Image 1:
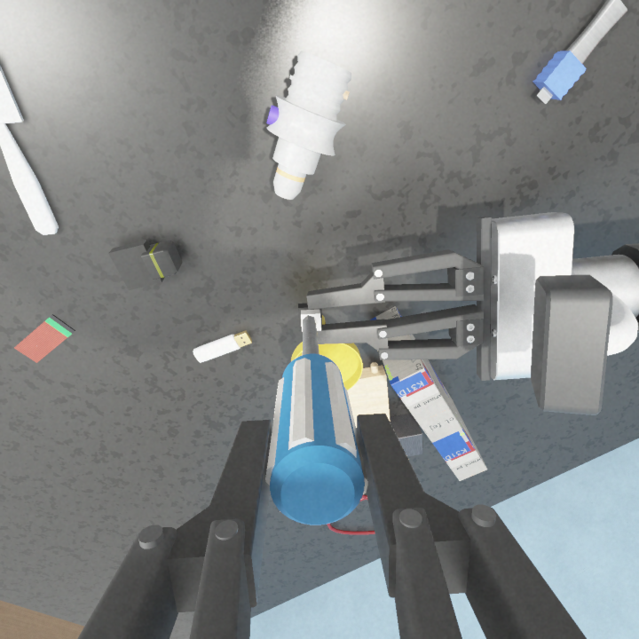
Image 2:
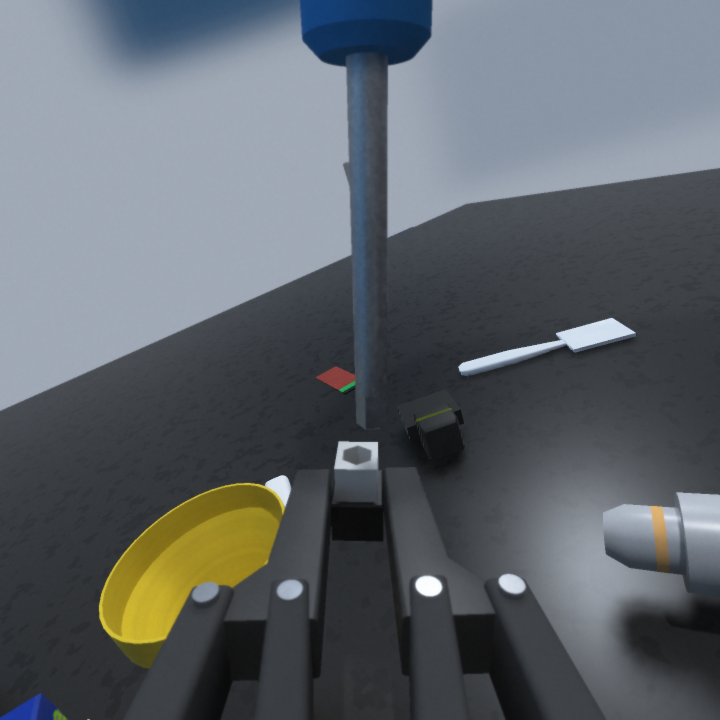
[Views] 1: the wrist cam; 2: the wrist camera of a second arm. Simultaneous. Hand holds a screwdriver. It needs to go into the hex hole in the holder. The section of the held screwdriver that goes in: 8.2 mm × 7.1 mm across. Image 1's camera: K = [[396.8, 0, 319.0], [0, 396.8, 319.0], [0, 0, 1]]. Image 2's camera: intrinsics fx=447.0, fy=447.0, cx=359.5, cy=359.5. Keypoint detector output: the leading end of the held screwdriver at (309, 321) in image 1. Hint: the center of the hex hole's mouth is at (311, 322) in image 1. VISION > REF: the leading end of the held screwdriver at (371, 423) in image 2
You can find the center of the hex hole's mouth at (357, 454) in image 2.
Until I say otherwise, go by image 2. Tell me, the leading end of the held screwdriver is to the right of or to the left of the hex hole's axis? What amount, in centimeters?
0.41 cm right
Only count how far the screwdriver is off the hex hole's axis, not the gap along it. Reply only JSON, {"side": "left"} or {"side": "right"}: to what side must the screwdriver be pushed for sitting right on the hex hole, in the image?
{"side": "left"}
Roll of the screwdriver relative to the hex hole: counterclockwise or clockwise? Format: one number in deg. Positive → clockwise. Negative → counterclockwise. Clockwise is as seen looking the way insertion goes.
20
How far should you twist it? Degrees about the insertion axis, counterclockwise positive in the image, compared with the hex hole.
+20
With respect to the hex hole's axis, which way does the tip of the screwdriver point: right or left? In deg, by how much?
0 degrees
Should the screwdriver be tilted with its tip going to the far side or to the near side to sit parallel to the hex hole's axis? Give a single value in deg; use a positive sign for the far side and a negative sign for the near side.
1
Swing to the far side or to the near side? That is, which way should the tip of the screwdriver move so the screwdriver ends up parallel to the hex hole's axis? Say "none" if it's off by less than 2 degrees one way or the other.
none
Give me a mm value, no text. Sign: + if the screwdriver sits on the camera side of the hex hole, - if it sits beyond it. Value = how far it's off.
-1.1
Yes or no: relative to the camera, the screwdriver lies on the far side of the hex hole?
Yes
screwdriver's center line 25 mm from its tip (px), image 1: (309, 334)
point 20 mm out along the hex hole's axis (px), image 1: (312, 332)
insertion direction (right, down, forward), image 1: [-0.05, -0.29, 0.96]
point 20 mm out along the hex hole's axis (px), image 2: (355, 390)
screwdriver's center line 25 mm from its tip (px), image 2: (370, 335)
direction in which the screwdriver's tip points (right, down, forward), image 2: [0.02, 0.92, 0.39]
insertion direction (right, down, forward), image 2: [0.02, 0.91, 0.41]
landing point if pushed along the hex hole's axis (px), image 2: (372, 452)
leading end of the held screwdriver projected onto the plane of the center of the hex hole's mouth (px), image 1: (308, 316)
